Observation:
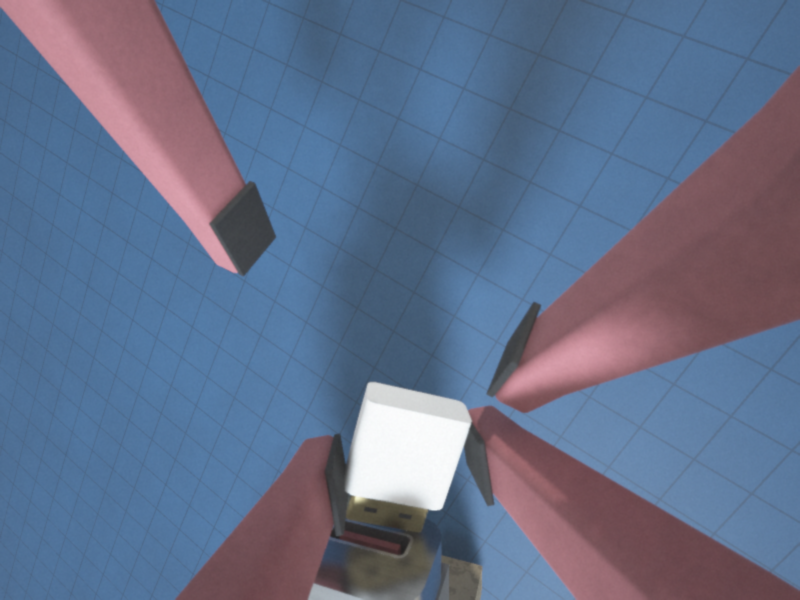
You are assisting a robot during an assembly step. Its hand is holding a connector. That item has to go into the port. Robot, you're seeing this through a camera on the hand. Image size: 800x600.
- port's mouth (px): [369, 537]
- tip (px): [383, 517]
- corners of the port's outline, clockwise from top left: [339, 519], [411, 537], [402, 556], [326, 536]
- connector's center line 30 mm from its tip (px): [414, 416]
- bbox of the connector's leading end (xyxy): [344, 500, 422, 533]
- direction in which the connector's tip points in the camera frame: [-0.26, 0.94, 0.23]
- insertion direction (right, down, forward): [0.00, 0.99, 0.13]
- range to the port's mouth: 12.1 cm
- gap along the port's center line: 4 mm
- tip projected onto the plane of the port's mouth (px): [383, 530]
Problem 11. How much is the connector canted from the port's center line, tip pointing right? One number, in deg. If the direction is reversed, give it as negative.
-15
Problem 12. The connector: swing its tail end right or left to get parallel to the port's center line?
left
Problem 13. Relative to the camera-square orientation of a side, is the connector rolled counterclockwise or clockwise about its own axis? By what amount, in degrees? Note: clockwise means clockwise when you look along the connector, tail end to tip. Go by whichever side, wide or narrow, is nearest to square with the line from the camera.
counterclockwise, 13 degrees
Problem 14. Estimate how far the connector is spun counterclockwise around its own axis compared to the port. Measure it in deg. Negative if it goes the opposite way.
24
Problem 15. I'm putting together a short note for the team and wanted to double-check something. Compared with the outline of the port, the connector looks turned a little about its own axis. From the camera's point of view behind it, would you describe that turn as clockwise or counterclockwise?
Counterclockwise
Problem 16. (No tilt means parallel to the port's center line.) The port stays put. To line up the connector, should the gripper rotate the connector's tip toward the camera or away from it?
Rotate the tip 7° toward the camera.
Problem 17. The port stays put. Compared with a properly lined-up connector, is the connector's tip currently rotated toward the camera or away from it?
The tip is rotated 7° away from the camera.
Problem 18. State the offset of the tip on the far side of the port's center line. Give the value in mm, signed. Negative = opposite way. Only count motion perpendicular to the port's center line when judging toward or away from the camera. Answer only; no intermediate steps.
2
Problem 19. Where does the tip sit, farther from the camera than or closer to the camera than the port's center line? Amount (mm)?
farther, 2 mm
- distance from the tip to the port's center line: 4 mm
